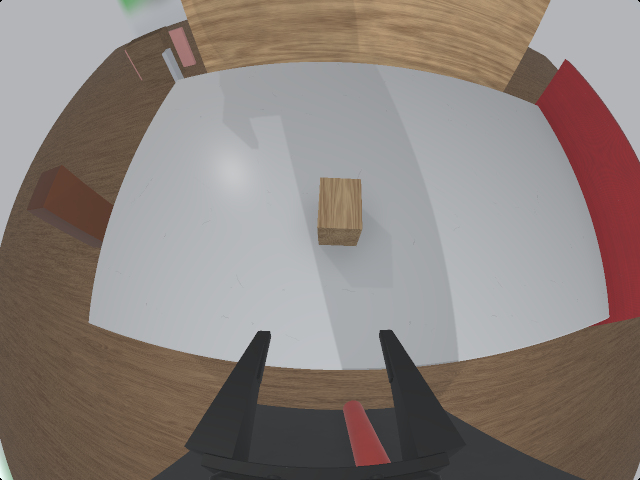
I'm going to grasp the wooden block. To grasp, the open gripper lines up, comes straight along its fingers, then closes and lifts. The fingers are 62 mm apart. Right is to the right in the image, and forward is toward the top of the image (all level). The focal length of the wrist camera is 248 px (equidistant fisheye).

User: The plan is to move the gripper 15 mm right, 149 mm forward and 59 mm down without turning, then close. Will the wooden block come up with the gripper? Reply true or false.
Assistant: false
